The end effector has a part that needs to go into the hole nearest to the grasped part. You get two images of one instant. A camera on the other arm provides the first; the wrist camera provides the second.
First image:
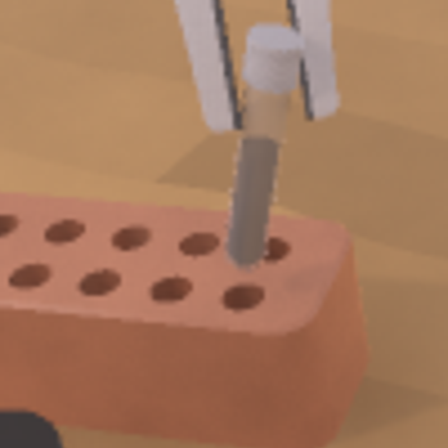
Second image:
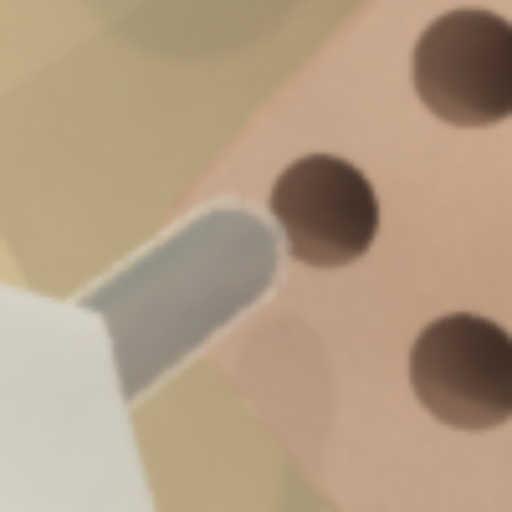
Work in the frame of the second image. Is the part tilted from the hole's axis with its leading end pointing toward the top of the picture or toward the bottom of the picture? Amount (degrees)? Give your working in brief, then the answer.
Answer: Leading end at (259, 233)
10 mm back along its center line: (191, 284)
If it were straight, that would be at (202, 250)
The difference has a component of 29.6 px toward the bottom of the picture
At about 13.83 px/mm, that's 29.6 / 13.83 = 2.1 mm
Its back end leans asin(2.1 / 10) = 12° that way, so its leading end points toward the top of the picture
Final answer: Up, 12 degrees
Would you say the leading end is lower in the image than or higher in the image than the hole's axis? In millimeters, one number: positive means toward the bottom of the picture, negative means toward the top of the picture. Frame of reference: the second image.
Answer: 0.2
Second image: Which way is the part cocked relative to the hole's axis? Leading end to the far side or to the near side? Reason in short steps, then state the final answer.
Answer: Leading end at (259, 233)
10 mm back along its center line: (191, 284)
If it were straight, that would be at (202, 250)
The difference has a component of 23.0 px to the far side
At about 12.33 px/mm, that's 23.0 / 12.33 = 1.9 mm
Its back end leans asin(1.9 / 10) = 11° that way, so its leading end points to the near side
Final answer: Near side
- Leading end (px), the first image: (242, 266)
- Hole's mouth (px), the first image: (243, 296)
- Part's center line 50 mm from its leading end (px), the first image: (274, 51)
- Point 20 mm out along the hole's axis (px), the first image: (226, 220)
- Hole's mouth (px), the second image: (323, 211)
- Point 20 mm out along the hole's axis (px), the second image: (213, 244)
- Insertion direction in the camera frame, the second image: [0.58, -0.08, 0.81]
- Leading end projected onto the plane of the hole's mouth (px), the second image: (304, 219)
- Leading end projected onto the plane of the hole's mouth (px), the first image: (249, 299)
